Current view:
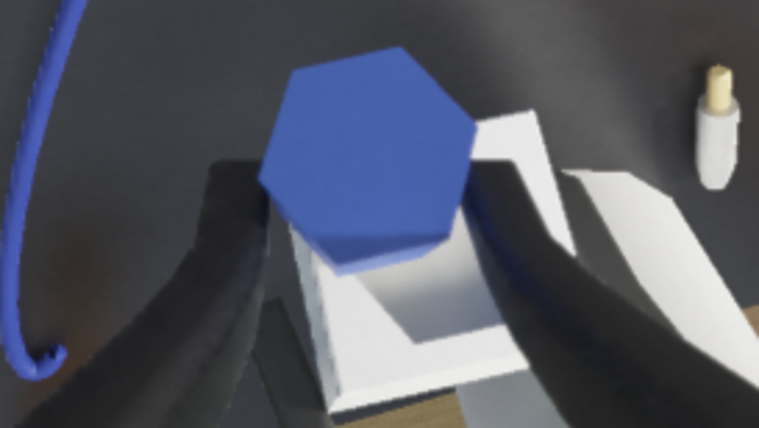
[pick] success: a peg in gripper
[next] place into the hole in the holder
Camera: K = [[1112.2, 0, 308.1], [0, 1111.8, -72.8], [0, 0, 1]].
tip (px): (362, 193)
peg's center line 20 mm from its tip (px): (365, 174)
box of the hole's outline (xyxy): [349, 155, 533, 342]
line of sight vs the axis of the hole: 10°
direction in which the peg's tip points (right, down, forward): [0.03, 0.33, 0.94]
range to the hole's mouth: 14.4 cm
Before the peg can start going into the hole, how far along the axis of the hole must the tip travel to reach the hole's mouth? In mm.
Unclear from nearly end-on: roughly 0 to 6 mm. A side view would settle it.
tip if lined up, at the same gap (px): (444, 243)
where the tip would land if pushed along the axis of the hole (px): (360, 196)
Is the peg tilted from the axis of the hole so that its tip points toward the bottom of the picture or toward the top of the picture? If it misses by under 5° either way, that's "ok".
ok
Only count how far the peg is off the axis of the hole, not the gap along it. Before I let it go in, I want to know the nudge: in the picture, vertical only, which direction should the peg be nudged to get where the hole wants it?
Down
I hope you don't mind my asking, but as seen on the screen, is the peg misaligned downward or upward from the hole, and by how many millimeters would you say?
Upward, 6.0 mm
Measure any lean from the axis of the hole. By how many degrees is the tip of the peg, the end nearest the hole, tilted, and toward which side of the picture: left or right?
2° to the right
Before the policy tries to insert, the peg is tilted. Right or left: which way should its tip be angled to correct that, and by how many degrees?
Left, 2 degrees
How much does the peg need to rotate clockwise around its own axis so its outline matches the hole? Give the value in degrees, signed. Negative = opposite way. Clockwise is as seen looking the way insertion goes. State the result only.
1
